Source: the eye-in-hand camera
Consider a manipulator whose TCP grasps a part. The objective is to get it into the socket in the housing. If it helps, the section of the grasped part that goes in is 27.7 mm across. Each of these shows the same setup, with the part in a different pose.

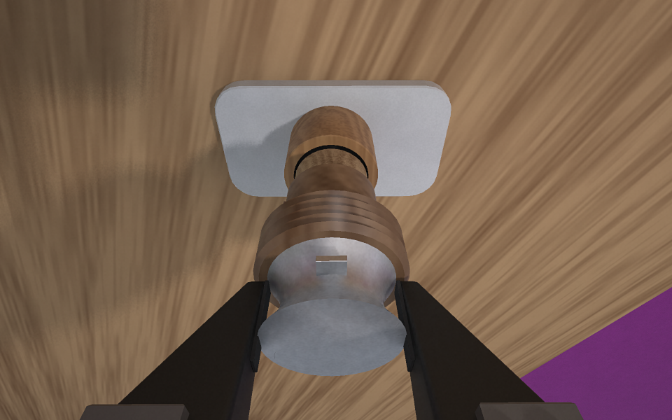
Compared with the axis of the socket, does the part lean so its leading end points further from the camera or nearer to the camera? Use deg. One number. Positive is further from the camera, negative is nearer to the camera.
0

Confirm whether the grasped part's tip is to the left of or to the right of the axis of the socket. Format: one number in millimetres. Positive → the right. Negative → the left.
0.0

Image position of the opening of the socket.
(331, 177)

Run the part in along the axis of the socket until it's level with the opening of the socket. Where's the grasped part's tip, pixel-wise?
(331, 177)

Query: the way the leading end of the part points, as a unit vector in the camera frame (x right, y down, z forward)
[-0.01, -0.65, 0.76]

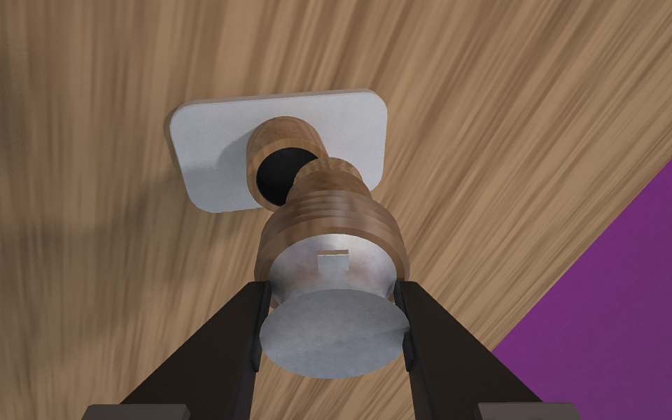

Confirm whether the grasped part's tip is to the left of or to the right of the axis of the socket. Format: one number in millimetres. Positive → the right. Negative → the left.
13.6

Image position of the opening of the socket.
(291, 179)

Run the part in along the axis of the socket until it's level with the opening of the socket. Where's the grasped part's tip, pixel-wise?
(322, 171)

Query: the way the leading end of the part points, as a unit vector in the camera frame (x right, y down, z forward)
[-0.04, -0.59, 0.81]

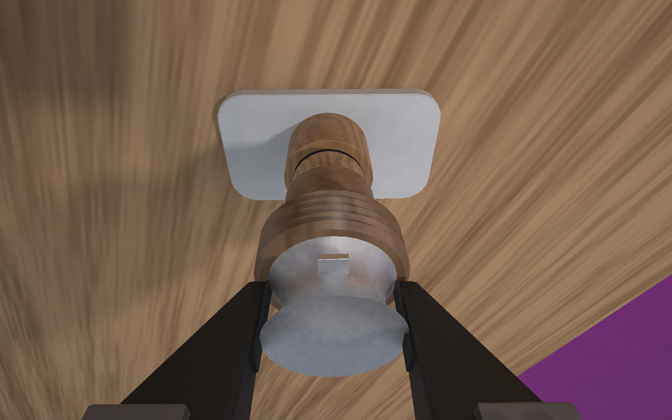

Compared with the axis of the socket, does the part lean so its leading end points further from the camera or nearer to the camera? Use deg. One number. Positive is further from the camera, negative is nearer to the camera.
0

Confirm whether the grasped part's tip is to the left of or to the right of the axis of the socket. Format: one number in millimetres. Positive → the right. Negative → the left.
0.1

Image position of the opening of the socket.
(328, 180)

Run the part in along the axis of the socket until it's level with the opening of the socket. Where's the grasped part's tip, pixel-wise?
(328, 171)

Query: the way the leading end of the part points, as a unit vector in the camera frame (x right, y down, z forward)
[-0.04, -0.63, 0.77]

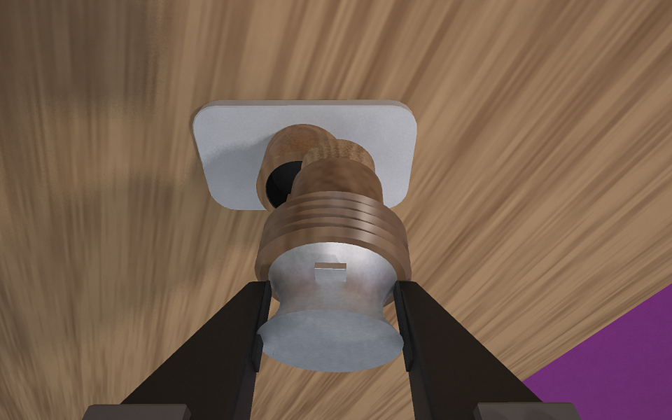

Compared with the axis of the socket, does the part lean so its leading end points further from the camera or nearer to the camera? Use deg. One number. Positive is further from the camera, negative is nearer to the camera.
-8

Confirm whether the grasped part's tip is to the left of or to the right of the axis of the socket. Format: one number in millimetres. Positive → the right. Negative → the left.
14.0

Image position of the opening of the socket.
(301, 191)

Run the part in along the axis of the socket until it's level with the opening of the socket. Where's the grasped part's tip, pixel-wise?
(338, 164)

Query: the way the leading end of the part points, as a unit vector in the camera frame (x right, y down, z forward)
[0.04, -0.72, 0.69]

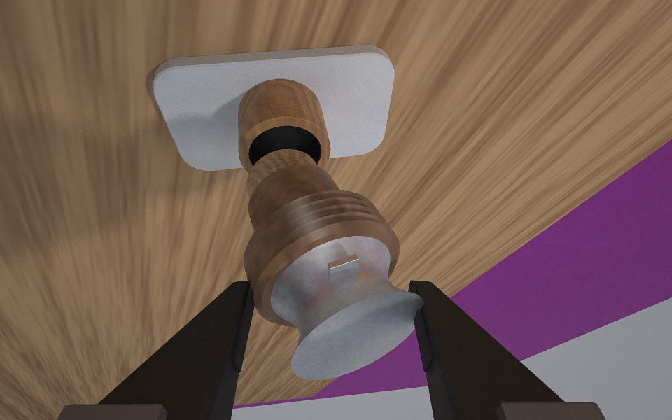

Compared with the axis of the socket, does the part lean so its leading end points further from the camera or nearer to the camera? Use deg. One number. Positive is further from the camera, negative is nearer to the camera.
9

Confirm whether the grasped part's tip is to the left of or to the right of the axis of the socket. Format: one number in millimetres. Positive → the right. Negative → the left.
-2.4

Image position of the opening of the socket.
(285, 154)

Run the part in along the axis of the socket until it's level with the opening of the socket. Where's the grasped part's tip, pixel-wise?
(279, 154)

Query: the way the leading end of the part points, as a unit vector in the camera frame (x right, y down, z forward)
[-0.39, -0.63, 0.67]

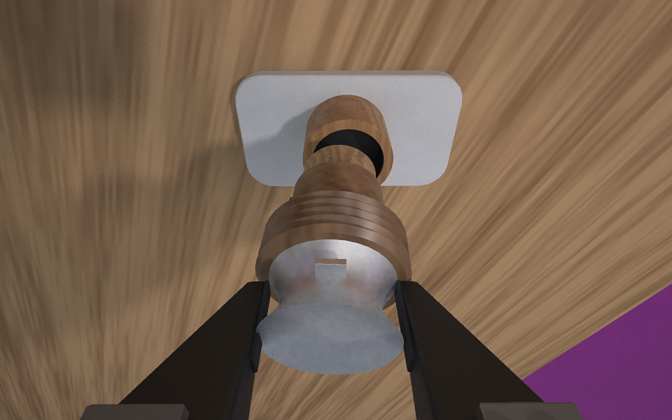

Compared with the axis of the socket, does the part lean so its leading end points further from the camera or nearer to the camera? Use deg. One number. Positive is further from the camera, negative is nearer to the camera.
-4

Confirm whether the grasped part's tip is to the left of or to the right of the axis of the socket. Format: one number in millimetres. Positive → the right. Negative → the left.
-3.5

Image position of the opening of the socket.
(347, 162)

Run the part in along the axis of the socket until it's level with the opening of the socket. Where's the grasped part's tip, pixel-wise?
(339, 162)

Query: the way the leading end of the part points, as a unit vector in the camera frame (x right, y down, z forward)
[0.05, -0.68, 0.73]

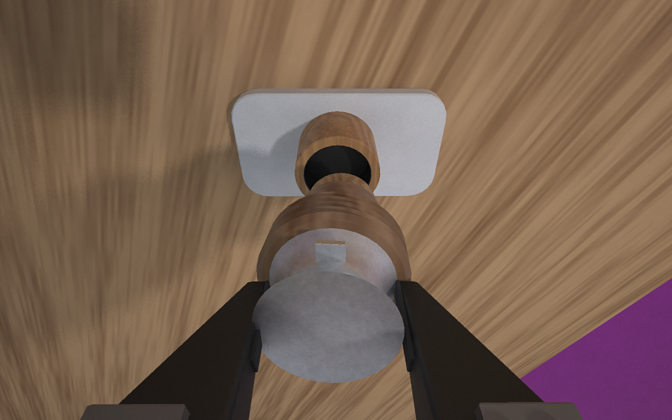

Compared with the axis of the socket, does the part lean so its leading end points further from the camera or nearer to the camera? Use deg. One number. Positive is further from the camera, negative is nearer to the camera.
11

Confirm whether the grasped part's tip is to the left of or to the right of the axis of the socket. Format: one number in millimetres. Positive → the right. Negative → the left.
1.4

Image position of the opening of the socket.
(337, 175)

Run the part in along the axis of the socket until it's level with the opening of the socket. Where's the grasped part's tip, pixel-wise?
(341, 185)

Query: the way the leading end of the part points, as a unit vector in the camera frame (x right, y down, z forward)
[0.06, -0.46, 0.88]

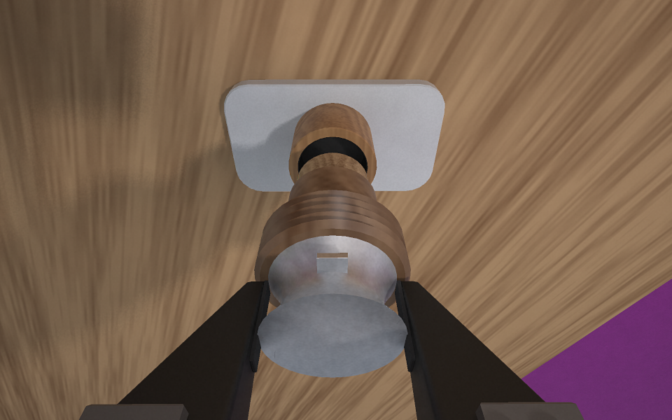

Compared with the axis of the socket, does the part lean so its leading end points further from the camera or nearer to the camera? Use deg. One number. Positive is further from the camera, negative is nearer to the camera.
0

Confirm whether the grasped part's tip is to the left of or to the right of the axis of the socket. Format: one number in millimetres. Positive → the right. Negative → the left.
0.0

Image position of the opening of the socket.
(332, 168)

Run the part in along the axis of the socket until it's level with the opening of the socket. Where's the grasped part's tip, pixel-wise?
(332, 168)

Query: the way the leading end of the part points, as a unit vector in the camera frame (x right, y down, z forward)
[-0.01, -0.62, 0.78]
